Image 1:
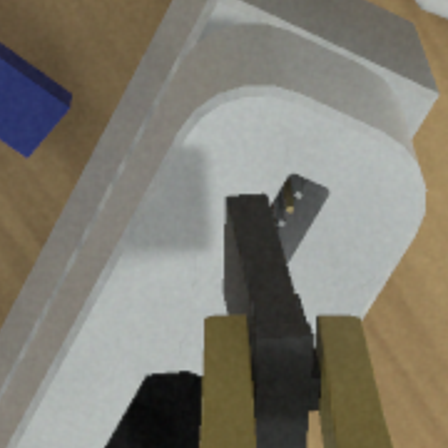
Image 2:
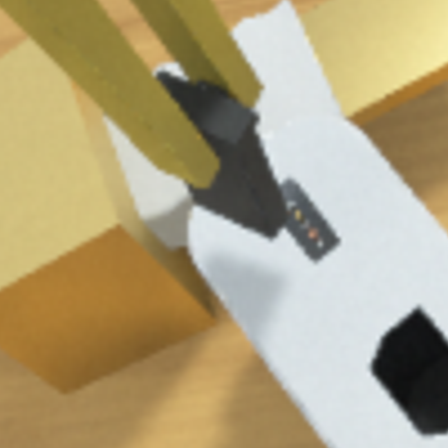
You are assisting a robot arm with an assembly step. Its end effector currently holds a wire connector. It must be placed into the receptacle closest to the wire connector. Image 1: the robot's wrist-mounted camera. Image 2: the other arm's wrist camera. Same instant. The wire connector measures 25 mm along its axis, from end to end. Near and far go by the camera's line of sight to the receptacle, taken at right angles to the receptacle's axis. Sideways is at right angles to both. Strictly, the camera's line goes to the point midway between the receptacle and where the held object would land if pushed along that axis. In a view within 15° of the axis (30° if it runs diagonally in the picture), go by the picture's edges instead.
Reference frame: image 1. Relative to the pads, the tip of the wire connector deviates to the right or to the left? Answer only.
left

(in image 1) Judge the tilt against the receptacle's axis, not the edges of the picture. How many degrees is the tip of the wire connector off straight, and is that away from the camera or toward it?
6°, toward the camera

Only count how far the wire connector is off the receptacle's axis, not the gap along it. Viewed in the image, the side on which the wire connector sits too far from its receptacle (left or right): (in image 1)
Left

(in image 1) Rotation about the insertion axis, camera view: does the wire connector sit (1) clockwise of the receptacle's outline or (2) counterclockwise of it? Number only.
2

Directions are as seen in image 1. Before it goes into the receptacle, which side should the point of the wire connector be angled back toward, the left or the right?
It should be angled back toward the right.

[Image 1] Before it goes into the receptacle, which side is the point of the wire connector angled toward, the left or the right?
It's angled toward the left.

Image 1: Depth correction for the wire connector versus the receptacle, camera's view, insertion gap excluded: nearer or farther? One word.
farther

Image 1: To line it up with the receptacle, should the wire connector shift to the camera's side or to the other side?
the other side
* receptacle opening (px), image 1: (282, 229)
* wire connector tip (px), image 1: (244, 244)
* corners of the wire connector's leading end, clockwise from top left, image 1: (224, 193), (267, 191), (263, 292), (222, 295)
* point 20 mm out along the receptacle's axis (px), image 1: (293, 324)
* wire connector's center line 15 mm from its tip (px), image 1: (266, 331)
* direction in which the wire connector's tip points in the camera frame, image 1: [-0.11, -0.52, 0.85]
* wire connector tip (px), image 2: (242, 210)
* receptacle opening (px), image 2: (302, 219)
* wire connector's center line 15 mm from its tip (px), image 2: (216, 151)
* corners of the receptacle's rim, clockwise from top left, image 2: (261, 197), (291, 174), (343, 241), (313, 265)
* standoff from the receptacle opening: 9.4 mm
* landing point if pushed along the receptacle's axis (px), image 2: (266, 240)
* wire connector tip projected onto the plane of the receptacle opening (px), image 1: (241, 203)

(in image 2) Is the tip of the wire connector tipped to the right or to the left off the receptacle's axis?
left
